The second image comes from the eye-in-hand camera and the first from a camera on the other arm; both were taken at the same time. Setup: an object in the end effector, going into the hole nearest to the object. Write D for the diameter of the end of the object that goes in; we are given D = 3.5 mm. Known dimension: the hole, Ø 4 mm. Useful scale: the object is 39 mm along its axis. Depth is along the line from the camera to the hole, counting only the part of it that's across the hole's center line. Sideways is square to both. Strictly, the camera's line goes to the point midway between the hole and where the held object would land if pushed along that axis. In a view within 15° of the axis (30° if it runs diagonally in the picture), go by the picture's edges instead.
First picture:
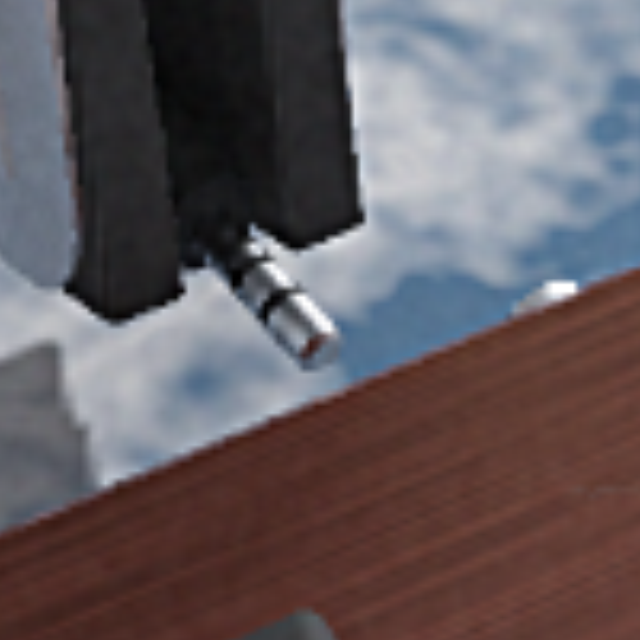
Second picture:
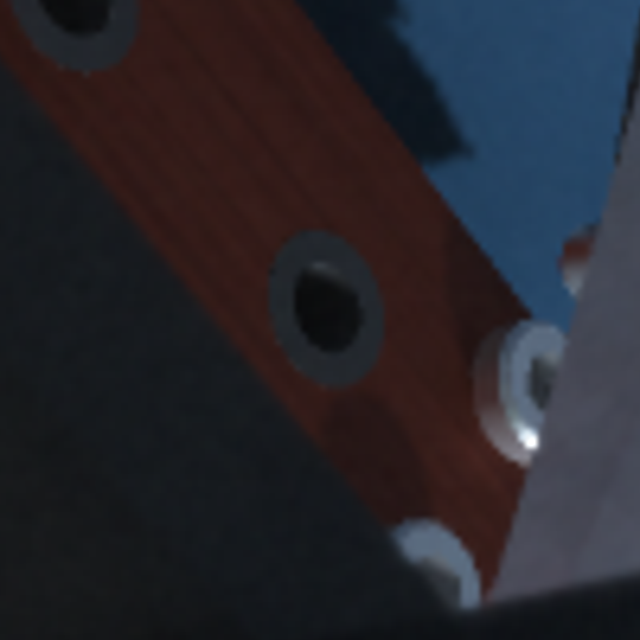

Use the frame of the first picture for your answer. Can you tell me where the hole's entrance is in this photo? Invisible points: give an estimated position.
[401, 475]

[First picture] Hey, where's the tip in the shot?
[325, 355]

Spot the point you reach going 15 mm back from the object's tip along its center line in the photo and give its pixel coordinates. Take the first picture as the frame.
[199, 216]

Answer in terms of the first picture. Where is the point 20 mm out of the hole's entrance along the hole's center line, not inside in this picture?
[229, 278]

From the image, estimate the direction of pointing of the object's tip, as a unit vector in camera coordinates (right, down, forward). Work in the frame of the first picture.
[0.50, 0.63, -0.60]

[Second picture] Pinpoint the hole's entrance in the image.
[326, 308]

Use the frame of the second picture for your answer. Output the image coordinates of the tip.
[580, 271]

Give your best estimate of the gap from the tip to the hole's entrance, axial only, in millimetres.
11.9 mm

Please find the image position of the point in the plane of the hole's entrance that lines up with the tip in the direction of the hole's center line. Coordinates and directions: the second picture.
[367, 330]

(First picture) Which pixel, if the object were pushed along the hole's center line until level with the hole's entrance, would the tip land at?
[429, 474]

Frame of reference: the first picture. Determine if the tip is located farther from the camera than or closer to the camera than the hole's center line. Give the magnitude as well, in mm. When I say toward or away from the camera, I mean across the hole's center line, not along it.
farther, 2.1 mm

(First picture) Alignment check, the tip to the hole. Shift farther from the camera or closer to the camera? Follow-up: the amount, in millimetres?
closer, 2.1 mm
